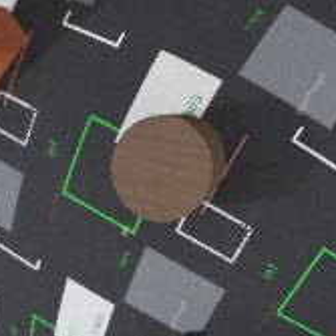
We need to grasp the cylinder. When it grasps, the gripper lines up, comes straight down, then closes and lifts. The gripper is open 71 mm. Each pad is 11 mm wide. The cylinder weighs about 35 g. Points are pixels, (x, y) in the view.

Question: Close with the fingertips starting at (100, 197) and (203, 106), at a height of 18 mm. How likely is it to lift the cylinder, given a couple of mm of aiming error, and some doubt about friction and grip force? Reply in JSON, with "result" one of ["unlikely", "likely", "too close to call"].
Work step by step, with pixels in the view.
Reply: Way in: clear.
The fingers overlap it by 11 mm from their tips.
Width at the pads: 47 mm
Once gripped, the pads press on it about 15° from head-on.
Weight: about 35 g
Center of mass: (169, 164), 12 mm horizontally from the middle of where it's gripped
The pads can hold that.
Answer: {"result": "likely"}
